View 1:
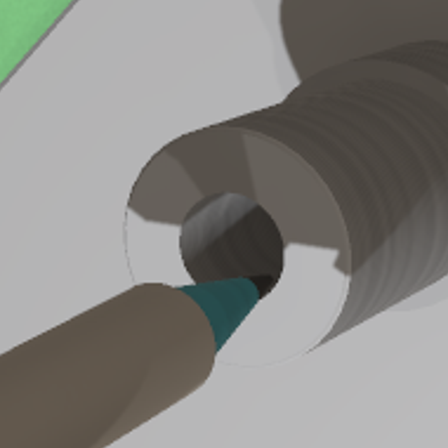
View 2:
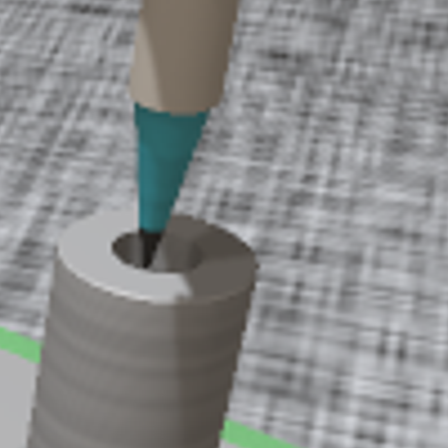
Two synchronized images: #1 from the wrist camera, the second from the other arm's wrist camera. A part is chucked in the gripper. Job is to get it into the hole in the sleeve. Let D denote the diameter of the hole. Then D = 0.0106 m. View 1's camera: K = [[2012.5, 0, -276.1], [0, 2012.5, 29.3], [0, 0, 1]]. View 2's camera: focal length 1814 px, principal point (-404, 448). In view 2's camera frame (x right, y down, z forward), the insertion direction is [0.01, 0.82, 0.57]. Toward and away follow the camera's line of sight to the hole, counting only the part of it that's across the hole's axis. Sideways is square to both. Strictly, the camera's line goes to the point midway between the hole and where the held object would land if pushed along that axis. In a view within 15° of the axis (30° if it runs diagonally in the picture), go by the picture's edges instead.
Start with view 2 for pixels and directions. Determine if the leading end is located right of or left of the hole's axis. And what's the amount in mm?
left, 1.0 mm
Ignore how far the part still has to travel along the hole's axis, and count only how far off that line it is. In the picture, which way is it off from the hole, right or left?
left
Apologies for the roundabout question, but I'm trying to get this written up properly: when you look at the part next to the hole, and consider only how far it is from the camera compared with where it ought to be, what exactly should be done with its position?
Move it farther from the camera
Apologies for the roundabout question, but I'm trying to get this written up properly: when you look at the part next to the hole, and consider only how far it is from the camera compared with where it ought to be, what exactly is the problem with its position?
It's too close to the camera
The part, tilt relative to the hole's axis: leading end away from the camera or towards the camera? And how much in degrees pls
away, 2°
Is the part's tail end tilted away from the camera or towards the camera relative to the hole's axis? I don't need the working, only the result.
towards
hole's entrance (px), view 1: (231, 248)
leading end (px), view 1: (268, 279)
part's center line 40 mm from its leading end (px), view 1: (50, 402)
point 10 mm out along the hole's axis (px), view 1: (179, 270)
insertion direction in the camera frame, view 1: [0.65, -0.11, 0.75]
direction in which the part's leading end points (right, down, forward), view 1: [0.62, -0.14, 0.77]
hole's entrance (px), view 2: (157, 251)
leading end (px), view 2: (145, 266)
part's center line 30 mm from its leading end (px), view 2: (187, 19)
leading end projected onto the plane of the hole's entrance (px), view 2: (145, 267)
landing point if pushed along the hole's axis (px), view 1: (269, 279)
